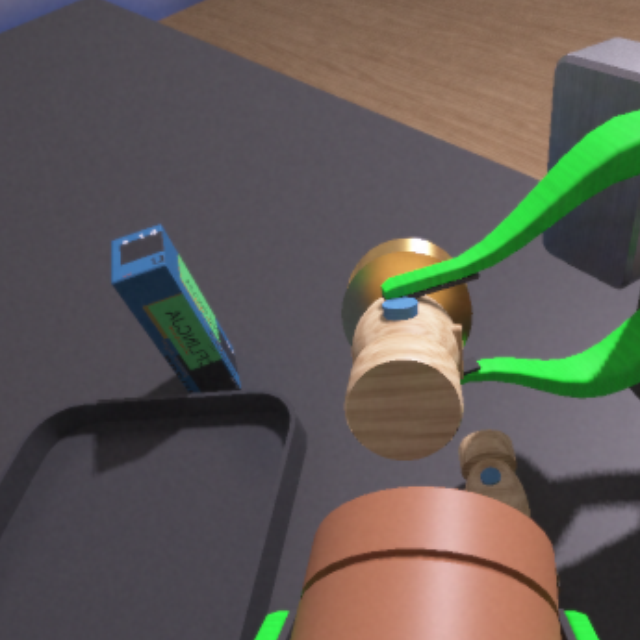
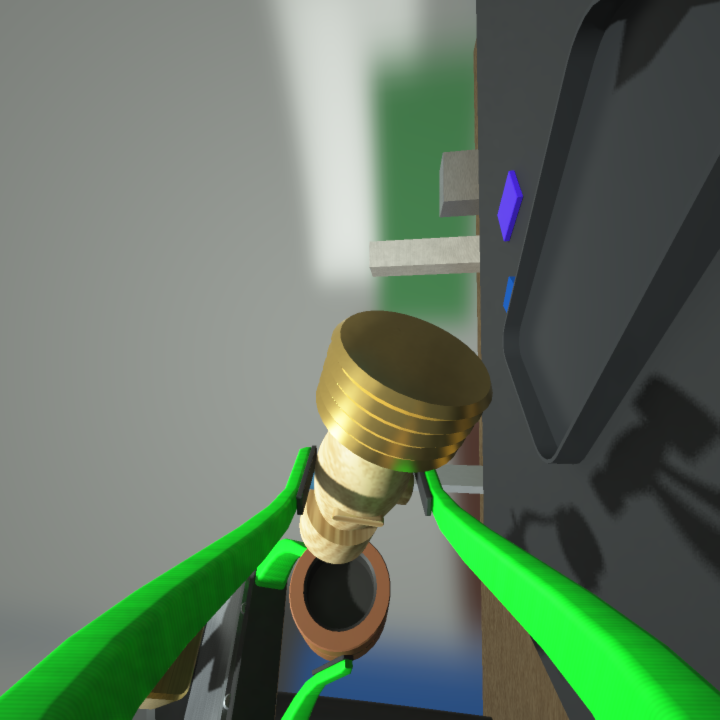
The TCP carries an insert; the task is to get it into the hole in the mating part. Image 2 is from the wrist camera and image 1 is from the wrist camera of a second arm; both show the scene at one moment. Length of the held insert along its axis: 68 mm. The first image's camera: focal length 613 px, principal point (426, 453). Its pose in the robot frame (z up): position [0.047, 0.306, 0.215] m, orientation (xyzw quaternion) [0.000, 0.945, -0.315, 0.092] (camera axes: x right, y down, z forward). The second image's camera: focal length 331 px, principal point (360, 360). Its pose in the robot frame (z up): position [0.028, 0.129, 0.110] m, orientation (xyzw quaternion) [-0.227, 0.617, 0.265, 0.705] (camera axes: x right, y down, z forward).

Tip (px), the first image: (403, 412)
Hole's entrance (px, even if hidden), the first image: (432, 558)
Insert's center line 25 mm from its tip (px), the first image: (405, 359)
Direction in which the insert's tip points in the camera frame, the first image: [0.02, 0.52, -0.85]
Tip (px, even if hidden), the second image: (334, 526)
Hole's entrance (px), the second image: (340, 584)
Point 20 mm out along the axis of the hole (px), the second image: (337, 565)
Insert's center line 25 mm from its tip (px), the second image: (356, 479)
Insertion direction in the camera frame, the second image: [0.01, 0.75, 0.66]
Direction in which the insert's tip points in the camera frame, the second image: [-0.28, 0.79, 0.55]
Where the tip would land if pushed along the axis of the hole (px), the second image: (339, 561)
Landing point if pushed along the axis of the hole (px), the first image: (384, 555)
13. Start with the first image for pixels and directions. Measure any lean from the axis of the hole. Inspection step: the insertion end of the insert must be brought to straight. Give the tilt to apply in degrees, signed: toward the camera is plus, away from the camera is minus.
-17°
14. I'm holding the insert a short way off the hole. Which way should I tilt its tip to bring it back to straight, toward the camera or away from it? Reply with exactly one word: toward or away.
away
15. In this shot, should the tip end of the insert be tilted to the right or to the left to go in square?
It should be tilted to the left.
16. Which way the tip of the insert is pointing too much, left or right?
It points too much to the right.
